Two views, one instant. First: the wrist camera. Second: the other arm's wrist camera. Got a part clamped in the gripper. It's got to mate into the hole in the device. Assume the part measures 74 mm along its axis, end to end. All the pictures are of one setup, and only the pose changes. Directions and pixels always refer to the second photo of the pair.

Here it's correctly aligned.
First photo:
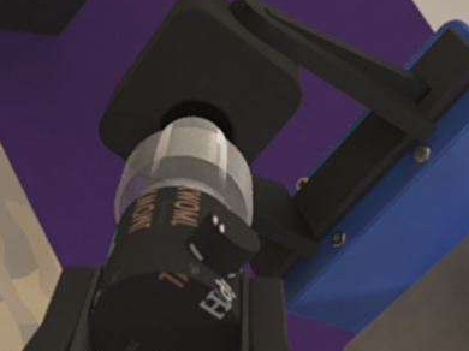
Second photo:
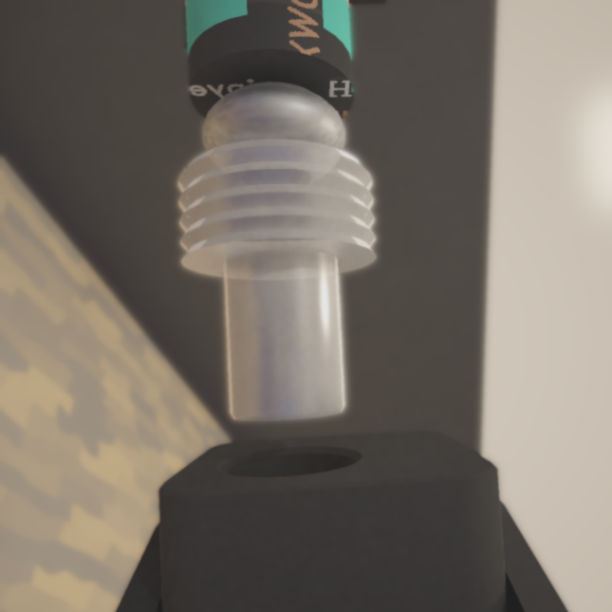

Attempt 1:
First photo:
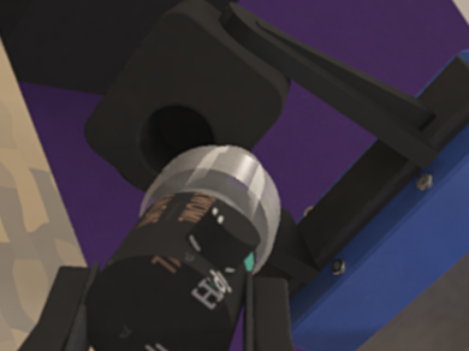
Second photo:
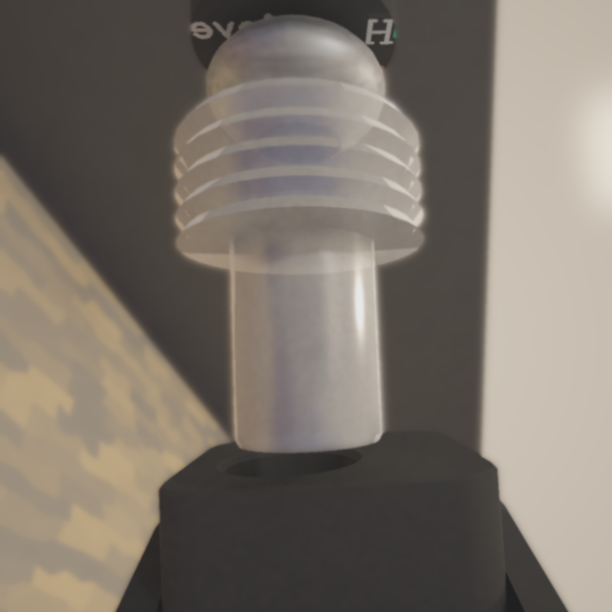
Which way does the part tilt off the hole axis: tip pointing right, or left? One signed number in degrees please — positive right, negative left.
-1

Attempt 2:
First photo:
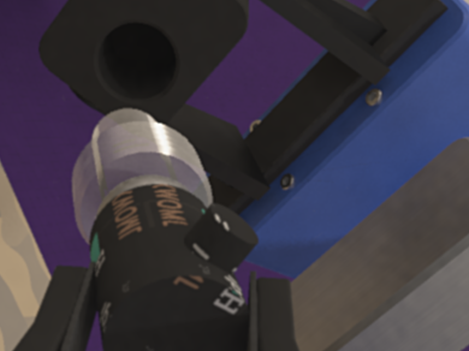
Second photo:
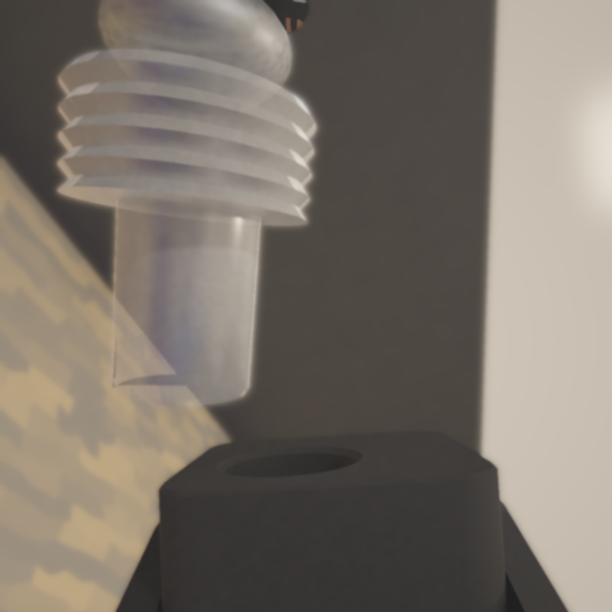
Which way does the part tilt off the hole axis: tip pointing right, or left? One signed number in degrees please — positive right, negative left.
-6

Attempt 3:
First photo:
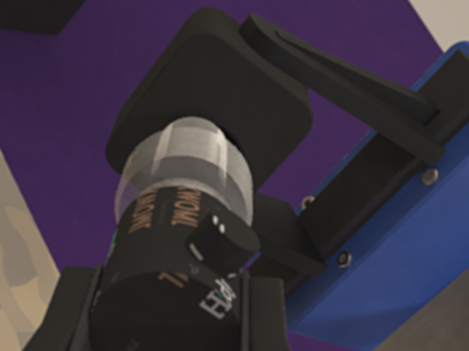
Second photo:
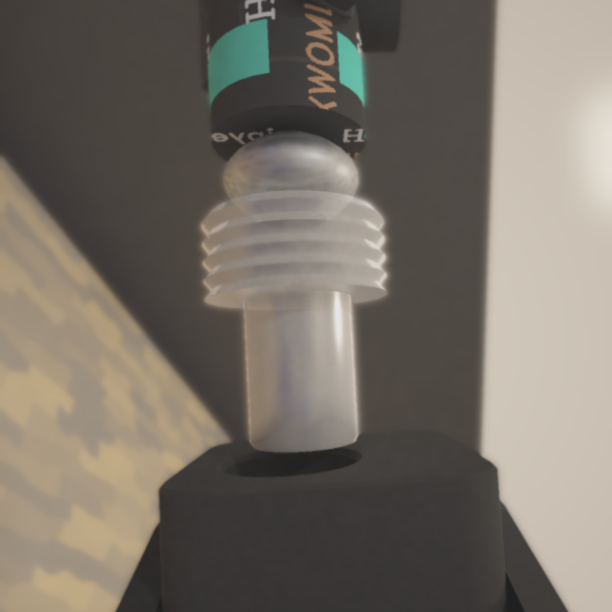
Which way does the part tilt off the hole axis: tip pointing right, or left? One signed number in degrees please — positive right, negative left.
0

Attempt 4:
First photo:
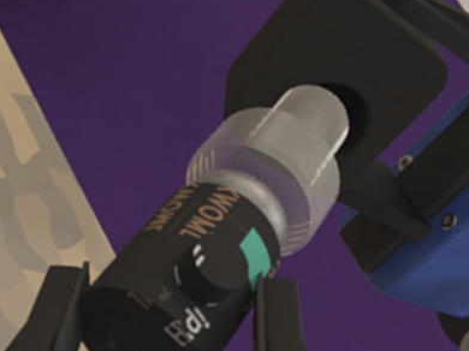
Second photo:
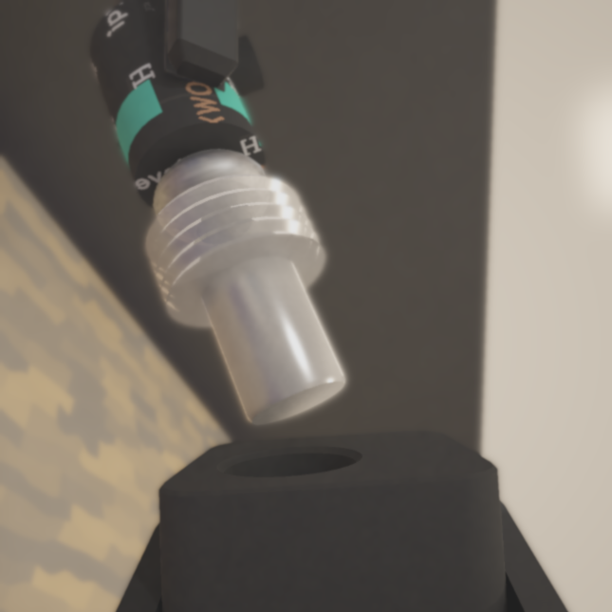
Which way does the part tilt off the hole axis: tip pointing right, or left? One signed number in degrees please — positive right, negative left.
19
